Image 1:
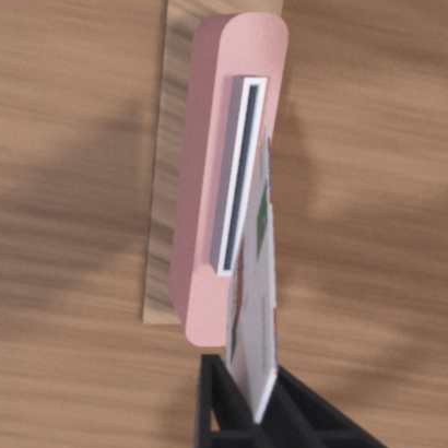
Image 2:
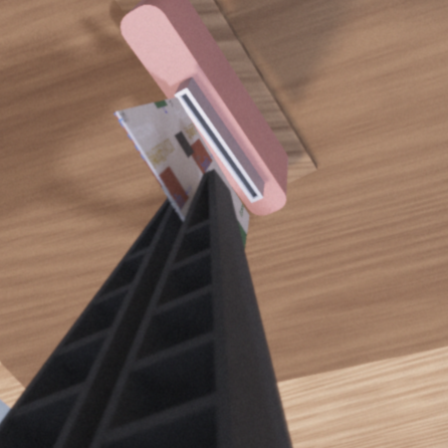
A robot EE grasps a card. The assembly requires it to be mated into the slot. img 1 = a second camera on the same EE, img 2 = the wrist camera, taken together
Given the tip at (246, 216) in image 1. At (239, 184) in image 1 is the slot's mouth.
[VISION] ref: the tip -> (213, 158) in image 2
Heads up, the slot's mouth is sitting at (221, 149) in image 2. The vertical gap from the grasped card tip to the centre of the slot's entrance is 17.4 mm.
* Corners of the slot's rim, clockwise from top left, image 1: (250, 86), (258, 86), (230, 269), (223, 269)
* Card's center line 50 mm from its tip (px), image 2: (197, 182)
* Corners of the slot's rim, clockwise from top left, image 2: (181, 97), (185, 94), (257, 195), (252, 197)
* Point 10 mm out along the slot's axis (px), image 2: (218, 160)
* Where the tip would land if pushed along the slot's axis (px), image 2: (219, 137)
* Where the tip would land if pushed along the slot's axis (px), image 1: (230, 200)
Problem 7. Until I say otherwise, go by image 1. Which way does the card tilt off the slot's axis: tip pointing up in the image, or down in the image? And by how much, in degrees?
Up, 16 degrees
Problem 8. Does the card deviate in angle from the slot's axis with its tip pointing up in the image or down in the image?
Up
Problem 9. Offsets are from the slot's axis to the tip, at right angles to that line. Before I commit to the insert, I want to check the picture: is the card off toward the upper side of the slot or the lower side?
It's off toward the lower side in the picture.
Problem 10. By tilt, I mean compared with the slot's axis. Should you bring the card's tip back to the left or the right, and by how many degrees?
The left, 13°
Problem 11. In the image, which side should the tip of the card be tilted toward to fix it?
Left
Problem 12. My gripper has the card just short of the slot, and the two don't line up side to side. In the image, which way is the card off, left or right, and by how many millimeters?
Left, 2.2 mm
